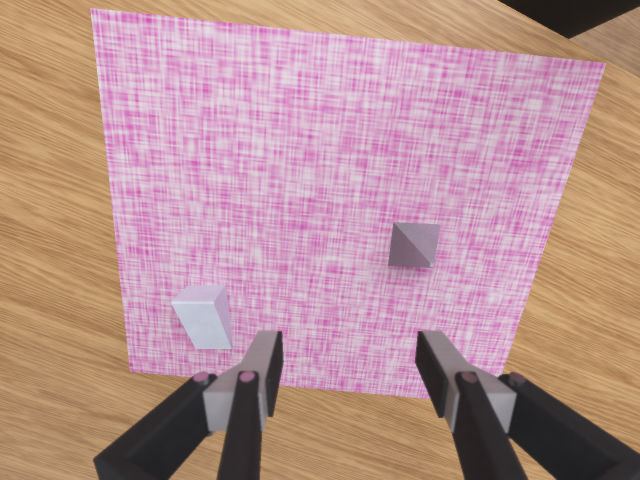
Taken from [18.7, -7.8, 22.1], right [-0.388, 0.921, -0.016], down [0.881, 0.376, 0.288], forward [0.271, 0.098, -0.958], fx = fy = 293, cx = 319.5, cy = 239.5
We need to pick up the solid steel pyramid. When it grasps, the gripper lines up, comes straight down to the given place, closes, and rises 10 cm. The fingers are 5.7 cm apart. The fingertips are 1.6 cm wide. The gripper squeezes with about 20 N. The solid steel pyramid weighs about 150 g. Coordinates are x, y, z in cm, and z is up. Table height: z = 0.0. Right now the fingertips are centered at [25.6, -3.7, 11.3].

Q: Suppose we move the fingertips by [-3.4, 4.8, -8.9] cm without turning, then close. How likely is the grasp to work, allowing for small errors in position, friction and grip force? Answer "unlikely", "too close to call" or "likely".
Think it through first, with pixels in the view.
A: Open fingertips: [380, 252] and [461, 252]
Their height above the table: 2.5 cm
Way in: clear.
The fingers overlap it by 1.7 cm from their tips.
Width at the pads: 1.5 cm
Once gripped, the pads press on it about 20° from head-on.
Weight: about 150 g
Center of mass: [417, 250], 0.1 cm horizontally from the middle of where it's gripped
The pads can hold that.
Answer: likely

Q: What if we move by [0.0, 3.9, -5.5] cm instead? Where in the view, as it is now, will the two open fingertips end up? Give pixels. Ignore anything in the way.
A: [354, 311] and [446, 311]

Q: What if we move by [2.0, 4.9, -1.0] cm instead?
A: [363, 398] and [478, 398]
